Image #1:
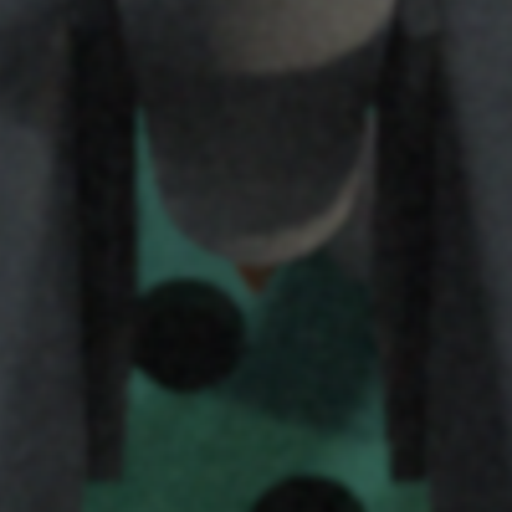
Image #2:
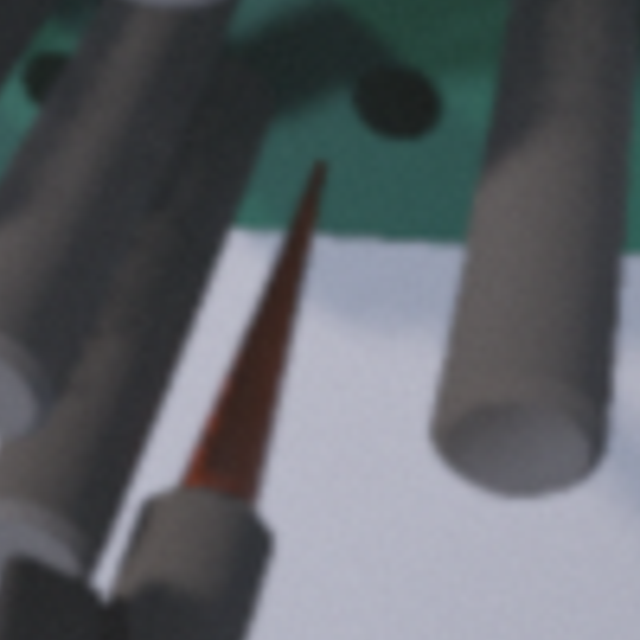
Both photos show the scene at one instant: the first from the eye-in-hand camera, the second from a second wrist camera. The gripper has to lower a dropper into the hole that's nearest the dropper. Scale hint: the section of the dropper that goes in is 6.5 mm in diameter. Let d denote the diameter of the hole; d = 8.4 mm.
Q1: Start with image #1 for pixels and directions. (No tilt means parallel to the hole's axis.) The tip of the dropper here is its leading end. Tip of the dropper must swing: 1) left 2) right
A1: 1
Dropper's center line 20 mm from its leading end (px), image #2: (267, 340)
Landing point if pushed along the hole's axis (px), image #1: (251, 292)

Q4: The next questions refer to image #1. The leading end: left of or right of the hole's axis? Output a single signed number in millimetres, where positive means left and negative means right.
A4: -4.4
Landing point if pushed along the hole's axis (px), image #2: (340, 105)
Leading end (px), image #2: (321, 164)
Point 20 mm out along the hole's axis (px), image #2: (358, 248)

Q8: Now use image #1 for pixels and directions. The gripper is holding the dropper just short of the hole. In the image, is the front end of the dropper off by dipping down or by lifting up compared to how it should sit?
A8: down

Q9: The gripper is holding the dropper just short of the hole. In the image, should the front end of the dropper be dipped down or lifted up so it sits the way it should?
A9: up
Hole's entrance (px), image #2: (398, 104)
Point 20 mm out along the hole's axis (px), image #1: (188, 322)

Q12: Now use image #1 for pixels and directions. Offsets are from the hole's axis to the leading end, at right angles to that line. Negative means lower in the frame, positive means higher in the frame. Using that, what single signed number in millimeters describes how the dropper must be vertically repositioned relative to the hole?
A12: -3.1 mm

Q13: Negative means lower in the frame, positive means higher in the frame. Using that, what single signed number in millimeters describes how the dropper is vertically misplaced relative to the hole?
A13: +3.1 mm
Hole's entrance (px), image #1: (185, 335)
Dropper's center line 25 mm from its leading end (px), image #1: (256, 215)
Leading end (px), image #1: (256, 284)
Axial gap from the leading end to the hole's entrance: 8.8 mm
